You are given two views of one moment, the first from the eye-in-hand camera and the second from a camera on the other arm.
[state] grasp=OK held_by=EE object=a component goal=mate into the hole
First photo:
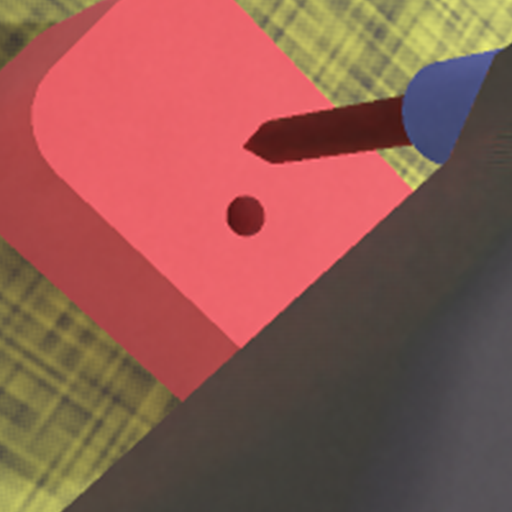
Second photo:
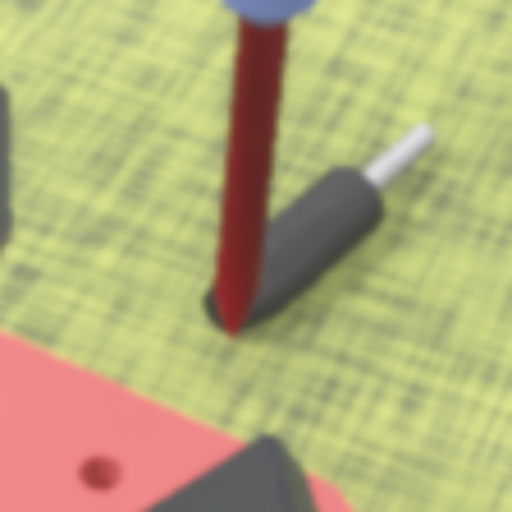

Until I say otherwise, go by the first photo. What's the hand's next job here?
Tilt the component's rear end 3° toward the top of the picture, pivoting on its leading end. Move the component 7.5 mm toward the bottom of the picture and 9.7 mm to the far side. Then push it straight in.
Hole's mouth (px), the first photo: (245, 215)
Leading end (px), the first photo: (246, 146)
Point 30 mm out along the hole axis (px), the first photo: (372, 189)
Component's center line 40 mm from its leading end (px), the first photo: (449, 113)
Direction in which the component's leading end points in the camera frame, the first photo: [-0.63, 0.08, 0.77]
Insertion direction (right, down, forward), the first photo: [-0.64, 0.13, 0.76]
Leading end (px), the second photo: (231, 337)
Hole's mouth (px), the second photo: (100, 473)
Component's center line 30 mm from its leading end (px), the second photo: (257, 84)
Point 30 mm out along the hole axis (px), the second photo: (110, 273)
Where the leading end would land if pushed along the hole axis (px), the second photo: (213, 492)
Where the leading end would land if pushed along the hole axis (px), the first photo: (154, 172)

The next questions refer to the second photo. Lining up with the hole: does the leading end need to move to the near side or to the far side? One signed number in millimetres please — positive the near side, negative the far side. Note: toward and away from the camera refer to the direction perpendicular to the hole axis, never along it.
-1.4

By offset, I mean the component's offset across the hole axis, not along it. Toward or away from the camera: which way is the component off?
Toward the camera
